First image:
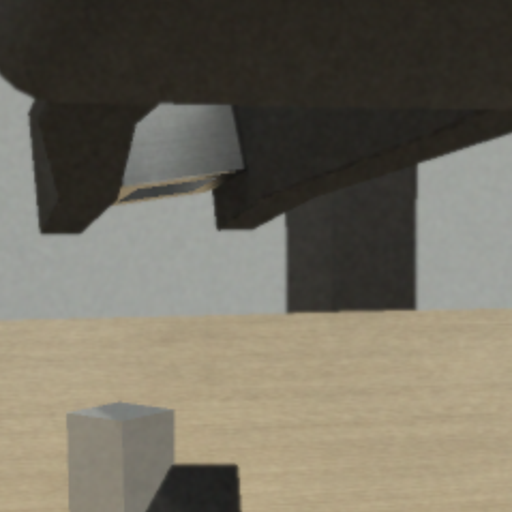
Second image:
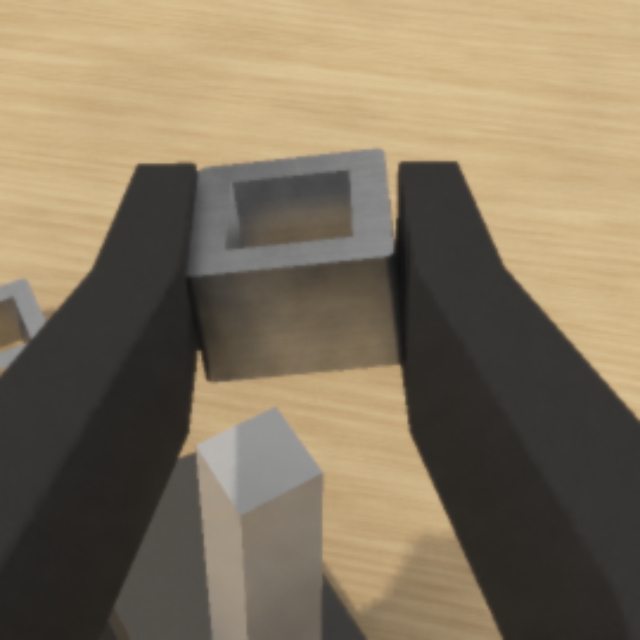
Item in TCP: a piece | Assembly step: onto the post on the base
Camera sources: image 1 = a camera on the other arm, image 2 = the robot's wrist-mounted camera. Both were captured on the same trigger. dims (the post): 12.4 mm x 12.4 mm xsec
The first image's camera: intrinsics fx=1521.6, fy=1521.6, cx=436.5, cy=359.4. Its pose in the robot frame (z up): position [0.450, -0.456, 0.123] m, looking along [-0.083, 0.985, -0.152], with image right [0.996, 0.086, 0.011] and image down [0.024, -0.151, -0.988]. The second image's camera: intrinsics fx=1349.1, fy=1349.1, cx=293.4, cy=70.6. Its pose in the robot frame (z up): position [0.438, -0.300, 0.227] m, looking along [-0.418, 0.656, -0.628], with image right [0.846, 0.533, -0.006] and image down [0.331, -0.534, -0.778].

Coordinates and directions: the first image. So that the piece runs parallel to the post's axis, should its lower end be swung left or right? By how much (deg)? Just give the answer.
left, 10°
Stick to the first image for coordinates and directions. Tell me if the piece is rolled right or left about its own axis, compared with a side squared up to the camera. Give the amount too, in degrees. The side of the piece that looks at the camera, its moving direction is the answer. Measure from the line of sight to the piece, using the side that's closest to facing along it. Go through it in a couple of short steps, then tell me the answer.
Across its lower end, its midline runs from [101, 199] to [228, 181]
Square to the camera, that would run from [99, 202] to [231, 178]
So it's rolled about 18° right
=> right, 18°
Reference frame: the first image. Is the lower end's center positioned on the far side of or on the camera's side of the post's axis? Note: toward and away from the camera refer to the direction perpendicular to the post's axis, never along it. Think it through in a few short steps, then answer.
The first image: lower end at [166, 190], post at [120, 411]
The second image: lower end at [306, 313], post at [258, 458]
Let g be the gap along the axis, d the offset away from the first image's camera, and s the offset to the right in the first image
s ≈ 7.9 mm
In the first image it looks 35.2 mm out along the axis: 0.98 g + 0.18 d = 35.2
In the second image it looks 15.3 mm out along the axis: 0.57 g + 0.77 d - 0.27 s = 15.3
Solving: g = 36.8 mm, d = -4.6 mm
=> camera's side
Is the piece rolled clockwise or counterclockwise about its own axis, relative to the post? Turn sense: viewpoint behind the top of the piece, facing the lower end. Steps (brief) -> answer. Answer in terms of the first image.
Across its lower end, its midline runs from [101, 199] to [228, 181]
Matched to the post, that would run from [119, 192] to [209, 188]
So it's rolled about 31° clockwise
=> clockwise
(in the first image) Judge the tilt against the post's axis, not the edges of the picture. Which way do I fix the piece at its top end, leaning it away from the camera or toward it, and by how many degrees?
Toward the camera, 10°
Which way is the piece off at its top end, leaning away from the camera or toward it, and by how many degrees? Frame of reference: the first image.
Away from the camera, 10°
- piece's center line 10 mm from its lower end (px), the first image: [153, 129]
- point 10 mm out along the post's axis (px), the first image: [119, 351]
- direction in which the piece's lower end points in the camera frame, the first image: [0.20, 0.98, 0.02]
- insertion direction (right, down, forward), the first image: [-0.01, 0.99, 0.15]
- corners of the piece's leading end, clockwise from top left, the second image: [217, 267], [396, 248], [408, 365], [205, 385]
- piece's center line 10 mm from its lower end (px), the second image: [294, 238]
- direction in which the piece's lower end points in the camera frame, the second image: [0.13, 0.88, 0.45]
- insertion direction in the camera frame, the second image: [0.01, 0.78, 0.63]
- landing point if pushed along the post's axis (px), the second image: [306, 503]
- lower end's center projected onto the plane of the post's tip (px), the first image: [169, 415]
